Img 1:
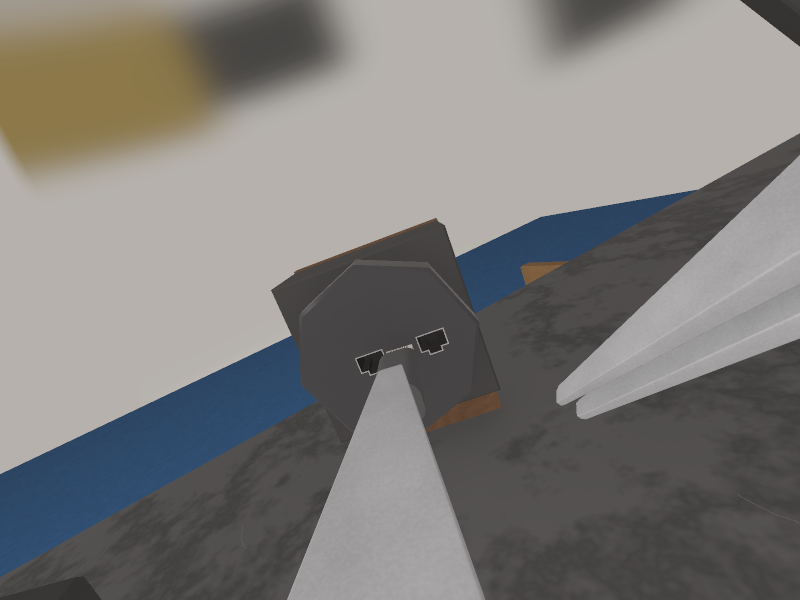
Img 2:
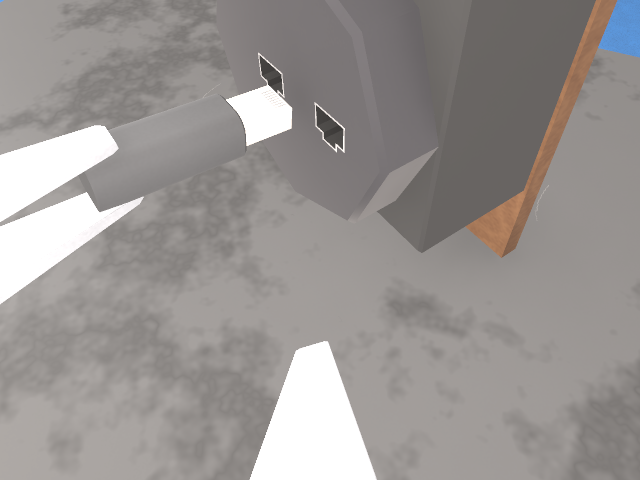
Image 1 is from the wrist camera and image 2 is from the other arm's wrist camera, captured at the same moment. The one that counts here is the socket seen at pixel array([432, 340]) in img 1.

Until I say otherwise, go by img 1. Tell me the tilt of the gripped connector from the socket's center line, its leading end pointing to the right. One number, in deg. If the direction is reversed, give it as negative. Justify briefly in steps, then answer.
Leading end at (401, 354)
10 mm back along its center line: (401, 362)
If it were straight, that would be at (401, 363)
The difference has a component of 0.3 px to the left
At about 2.45 px/mm, that's 0.3 / 2.45 = 0.1 mm
Its rear end leans asin(0.1 / 10) = 1° that way, so its leading end points to the right
Answer: 1

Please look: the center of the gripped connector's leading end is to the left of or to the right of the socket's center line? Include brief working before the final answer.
Leading end at (401, 354), socket at (432, 340)
Gap along the axis ≈ 5.9 mm
Pushed straight in, it lands at (401, 349)
Its miss has a component of 31.6 px to the left
Scale that way ≈ 2.25 px/mm
Offset = 31.6 / 2.25 = 14.0 mm
Answer: Left

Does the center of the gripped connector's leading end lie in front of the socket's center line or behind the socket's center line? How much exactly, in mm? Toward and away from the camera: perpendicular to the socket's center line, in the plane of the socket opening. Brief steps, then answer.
Img 1: leading end at (401, 354), socket at (432, 340)
Img 2: leading end at (280, 106), socket at (329, 127)
Let g be the gap along the axis, d the offset away from img 1's camera, and s the offset to the right in img 1
s ≈ -14.0 mm
In img 1 it looks 3.3 mm out along the axis: 0.34 g + 0.93 d + 0.11 s = 3.3
In img 2 it looks 9.6 mm out along the axis: 0.9 g + 0.38 d - 0.23 s = 9.6
Solving: g = 5.8 mm, d = 3.1 mm
Answer: 3.1 mm behind

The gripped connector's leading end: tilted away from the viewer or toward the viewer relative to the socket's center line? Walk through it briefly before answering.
If it were straight, the gripped connector would be seen about 21° from end-on
It's seen about 17° from end-on
Its rear end leans 21 - 17 = 4° toward the viewer, so its leading end points away from the viewer
Answer: Away
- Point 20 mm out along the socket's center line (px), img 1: (436, 357)
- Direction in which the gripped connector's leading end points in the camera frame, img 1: [0.02, -0.16, 0.99]
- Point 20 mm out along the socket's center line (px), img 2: (263, 158)
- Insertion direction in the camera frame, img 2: [0.82, -0.46, 0.34]
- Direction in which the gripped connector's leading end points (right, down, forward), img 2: [0.81, -0.41, 0.41]
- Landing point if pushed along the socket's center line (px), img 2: (298, 98)

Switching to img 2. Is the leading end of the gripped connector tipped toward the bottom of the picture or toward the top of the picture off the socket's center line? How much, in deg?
3° down
